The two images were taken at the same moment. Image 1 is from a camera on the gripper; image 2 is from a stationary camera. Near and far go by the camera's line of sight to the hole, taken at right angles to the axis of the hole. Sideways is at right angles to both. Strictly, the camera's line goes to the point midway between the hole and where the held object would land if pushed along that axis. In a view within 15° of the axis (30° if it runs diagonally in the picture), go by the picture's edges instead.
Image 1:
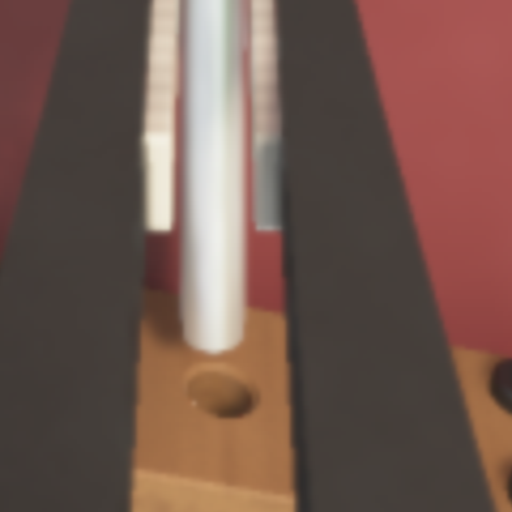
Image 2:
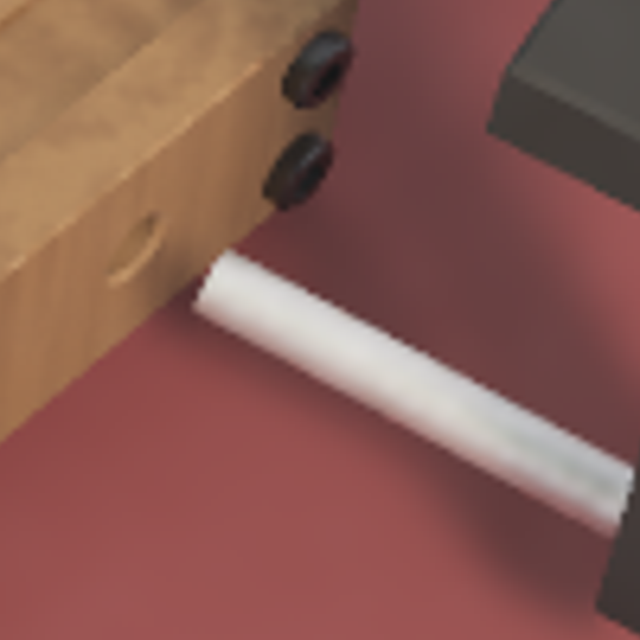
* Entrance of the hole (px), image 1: (221, 389)
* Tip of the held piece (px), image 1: (213, 332)
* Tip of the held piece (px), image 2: (212, 281)
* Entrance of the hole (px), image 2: (136, 248)
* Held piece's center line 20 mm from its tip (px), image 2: (456, 413)
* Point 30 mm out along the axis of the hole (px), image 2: (451, 498)
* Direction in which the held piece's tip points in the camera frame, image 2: [-0.83, -0.45, 0.33]
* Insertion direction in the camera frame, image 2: [-0.68, -0.55, 0.48]
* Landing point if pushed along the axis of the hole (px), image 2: (154, 235)
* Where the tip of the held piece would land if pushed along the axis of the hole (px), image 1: (198, 383)

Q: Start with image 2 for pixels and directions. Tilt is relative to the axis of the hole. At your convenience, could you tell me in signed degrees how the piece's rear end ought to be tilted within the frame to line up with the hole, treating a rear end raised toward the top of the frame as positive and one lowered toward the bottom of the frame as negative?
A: -10°

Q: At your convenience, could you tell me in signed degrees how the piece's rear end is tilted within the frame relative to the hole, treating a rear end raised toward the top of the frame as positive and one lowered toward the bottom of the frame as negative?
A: +10°

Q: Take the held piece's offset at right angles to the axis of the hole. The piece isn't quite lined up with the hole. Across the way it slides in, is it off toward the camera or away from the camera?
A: away

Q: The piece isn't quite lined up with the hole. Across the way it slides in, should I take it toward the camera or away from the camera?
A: toward

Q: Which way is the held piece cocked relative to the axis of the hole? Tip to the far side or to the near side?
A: Near side
